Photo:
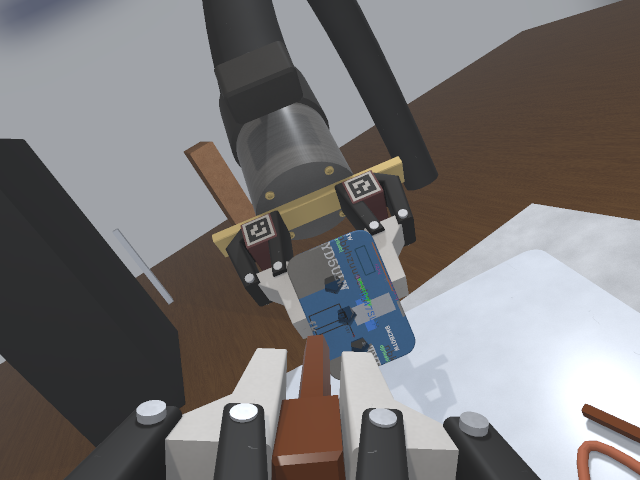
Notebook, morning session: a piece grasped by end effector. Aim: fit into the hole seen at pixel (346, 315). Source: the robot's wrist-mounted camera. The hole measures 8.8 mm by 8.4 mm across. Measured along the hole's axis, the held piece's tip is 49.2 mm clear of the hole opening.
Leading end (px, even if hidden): (316, 345)
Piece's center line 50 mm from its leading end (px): (312, 425)
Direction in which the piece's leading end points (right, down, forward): [0.01, -0.09, 1.00]
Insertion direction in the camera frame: [0.01, 0.00, 1.00]
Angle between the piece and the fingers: 6°
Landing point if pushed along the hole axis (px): (318, 317)

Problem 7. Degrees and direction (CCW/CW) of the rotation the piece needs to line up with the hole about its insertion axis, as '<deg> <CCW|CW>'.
17 CCW

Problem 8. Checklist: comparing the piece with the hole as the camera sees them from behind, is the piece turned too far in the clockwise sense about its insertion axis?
Yes

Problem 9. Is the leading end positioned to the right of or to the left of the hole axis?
Left

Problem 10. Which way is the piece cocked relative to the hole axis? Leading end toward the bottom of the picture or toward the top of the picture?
Up

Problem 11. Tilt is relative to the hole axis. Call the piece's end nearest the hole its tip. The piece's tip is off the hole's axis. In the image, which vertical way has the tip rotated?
Up
